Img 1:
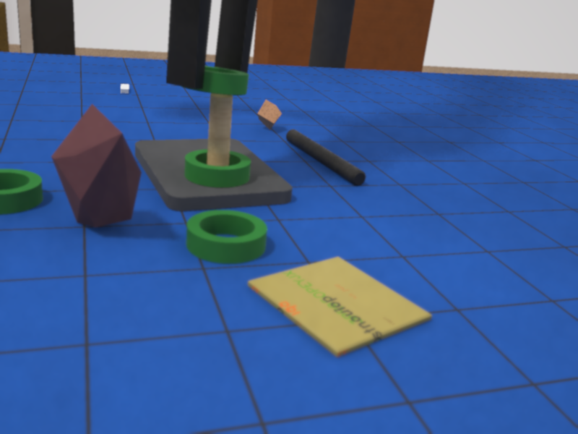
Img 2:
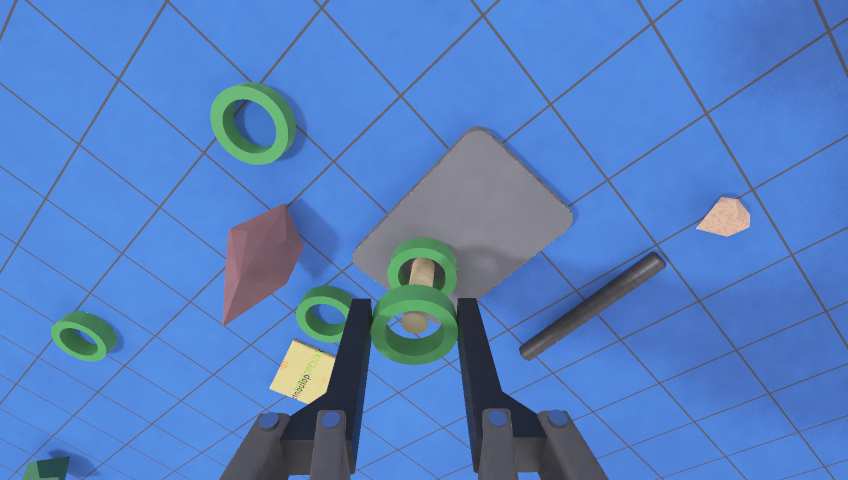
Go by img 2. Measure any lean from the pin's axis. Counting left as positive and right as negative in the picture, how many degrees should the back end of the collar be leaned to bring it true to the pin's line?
6.1°
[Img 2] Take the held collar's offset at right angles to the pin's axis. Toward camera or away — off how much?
4.8 mm toward the camera.
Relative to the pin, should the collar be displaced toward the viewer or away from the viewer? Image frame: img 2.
Away from the viewer
